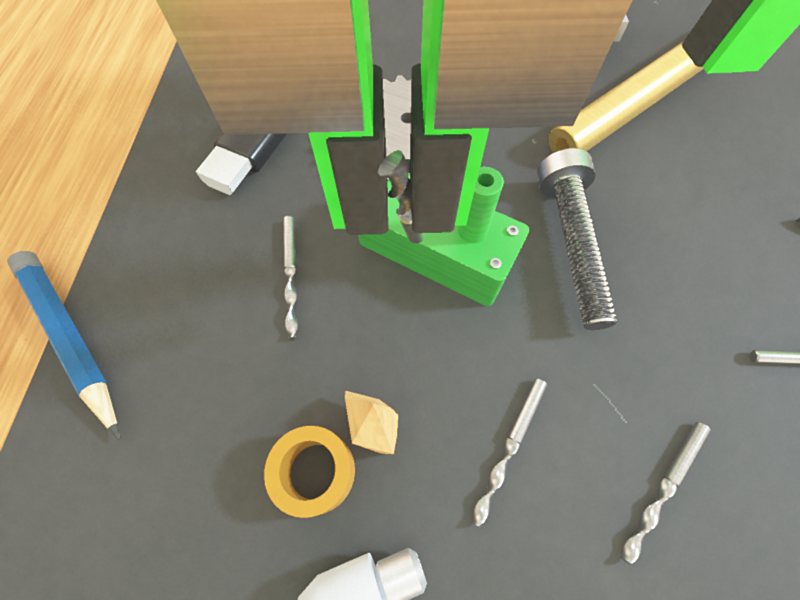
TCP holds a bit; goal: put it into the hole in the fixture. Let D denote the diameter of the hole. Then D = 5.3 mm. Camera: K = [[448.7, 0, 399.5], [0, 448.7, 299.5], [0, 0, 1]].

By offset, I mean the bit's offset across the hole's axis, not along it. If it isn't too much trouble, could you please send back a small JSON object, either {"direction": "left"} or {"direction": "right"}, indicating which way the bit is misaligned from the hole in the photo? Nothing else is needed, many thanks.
{"direction": "left"}
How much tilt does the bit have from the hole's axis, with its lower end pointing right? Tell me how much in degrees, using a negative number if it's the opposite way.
2
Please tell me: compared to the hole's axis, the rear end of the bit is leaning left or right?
Left
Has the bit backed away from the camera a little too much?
No
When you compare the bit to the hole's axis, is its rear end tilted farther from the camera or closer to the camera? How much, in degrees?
Closer, 20°
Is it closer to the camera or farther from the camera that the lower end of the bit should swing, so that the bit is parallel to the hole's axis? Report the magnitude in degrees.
Closer, 20°
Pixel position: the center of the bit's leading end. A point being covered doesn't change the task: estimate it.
(416, 235)
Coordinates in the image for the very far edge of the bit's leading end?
(417, 228)
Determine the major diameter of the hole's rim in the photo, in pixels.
17 px
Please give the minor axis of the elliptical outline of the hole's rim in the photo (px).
13 px
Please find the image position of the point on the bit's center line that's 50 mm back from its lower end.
(394, 175)
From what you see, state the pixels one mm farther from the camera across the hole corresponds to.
2.6
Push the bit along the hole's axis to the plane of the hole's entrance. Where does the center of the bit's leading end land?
(415, 247)
